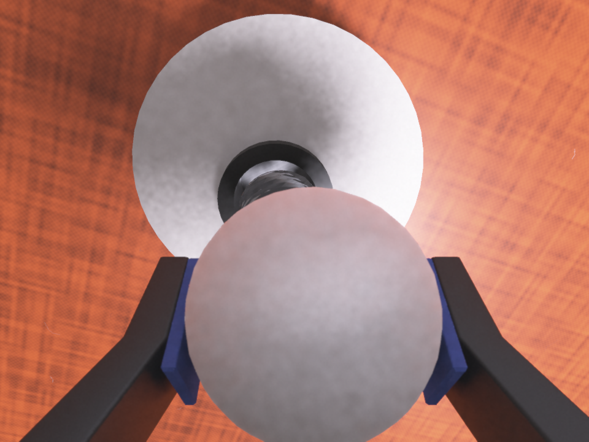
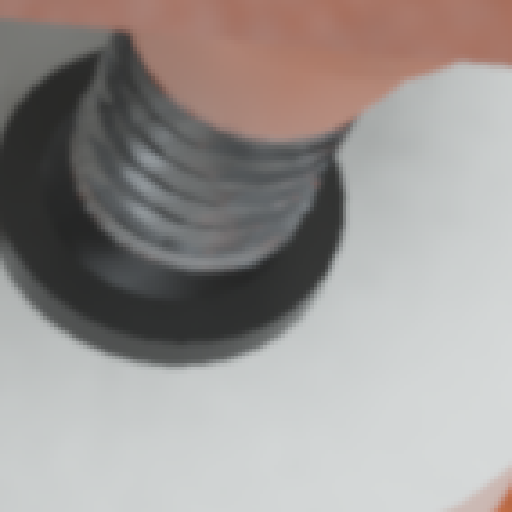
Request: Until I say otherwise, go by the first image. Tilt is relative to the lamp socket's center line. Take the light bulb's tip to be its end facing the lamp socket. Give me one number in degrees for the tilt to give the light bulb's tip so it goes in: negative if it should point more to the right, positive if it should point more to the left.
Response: -6.0°
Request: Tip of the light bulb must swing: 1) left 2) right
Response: 2
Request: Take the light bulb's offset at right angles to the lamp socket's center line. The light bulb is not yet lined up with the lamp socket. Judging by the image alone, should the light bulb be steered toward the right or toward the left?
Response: Toward the left
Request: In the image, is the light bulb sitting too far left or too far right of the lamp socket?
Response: Right
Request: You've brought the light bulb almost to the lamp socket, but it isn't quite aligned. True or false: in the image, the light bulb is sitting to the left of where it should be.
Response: False
